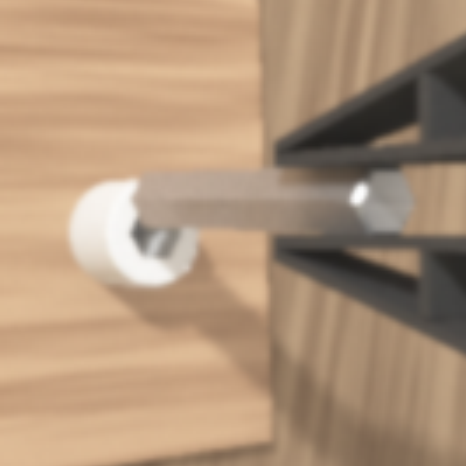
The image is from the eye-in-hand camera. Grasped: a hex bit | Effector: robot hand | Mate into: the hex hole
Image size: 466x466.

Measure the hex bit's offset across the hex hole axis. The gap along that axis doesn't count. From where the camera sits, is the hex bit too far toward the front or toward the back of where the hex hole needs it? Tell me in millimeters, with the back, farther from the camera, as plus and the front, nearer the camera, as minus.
-4.0 mm

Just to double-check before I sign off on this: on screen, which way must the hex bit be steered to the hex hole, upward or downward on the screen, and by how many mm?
Downward, 4.8 mm

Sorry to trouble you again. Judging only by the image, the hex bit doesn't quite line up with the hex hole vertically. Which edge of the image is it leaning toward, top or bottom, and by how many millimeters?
Top, 4.8 mm

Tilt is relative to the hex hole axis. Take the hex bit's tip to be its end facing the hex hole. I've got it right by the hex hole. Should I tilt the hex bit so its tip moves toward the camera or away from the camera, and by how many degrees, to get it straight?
Tip toward the camera, 3°

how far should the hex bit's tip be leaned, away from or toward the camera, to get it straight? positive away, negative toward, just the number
-3°

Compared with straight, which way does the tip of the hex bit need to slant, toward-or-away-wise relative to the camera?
Toward the camera

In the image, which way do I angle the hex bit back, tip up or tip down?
Tip down

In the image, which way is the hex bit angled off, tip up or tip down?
Tip up

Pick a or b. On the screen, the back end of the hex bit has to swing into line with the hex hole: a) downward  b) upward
b
